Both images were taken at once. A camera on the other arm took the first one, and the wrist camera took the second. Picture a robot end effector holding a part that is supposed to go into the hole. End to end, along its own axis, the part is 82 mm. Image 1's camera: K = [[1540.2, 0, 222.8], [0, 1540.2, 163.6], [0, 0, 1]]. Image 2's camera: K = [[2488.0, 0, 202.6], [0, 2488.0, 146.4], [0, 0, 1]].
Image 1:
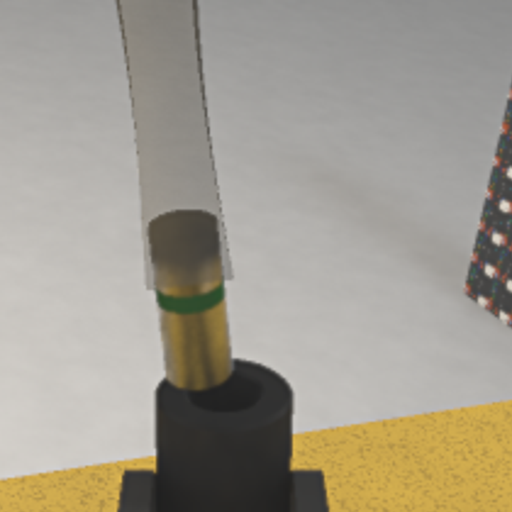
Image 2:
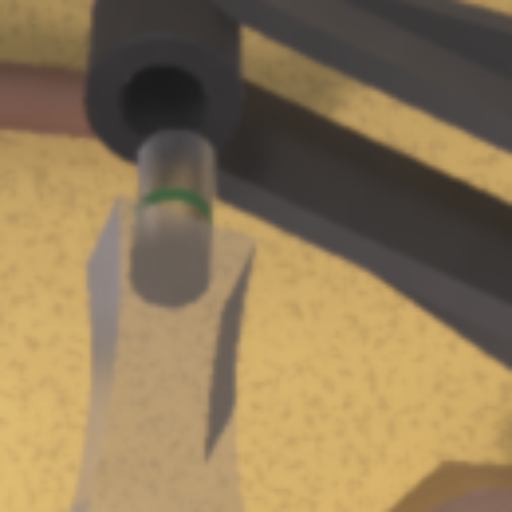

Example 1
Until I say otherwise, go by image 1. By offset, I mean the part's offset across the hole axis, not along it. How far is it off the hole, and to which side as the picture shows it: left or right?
2 mm to the left
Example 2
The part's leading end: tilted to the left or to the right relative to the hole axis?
right
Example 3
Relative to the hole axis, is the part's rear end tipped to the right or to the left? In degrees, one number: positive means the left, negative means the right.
5.7
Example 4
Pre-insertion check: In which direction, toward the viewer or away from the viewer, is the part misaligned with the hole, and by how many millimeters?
Toward the viewer, 2 mm
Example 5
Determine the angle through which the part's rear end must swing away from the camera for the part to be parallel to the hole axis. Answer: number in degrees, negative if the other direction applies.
0.8
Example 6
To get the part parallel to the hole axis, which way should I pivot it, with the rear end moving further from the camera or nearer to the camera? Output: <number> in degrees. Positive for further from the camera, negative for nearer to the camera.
0.8
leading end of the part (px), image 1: (199, 372)
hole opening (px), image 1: (224, 390)
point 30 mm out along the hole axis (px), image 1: (226, 88)
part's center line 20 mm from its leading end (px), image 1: (176, 172)
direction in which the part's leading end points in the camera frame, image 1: [0.09, 0.91, 0.40]
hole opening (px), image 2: (163, 104)
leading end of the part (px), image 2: (177, 158)
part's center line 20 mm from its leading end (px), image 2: (166, 319)
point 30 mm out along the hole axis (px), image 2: (157, 316)
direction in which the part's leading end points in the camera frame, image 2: [0.03, -0.59, 0.81]
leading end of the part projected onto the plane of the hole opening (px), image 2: (177, 137)
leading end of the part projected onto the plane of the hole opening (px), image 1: (199, 404)
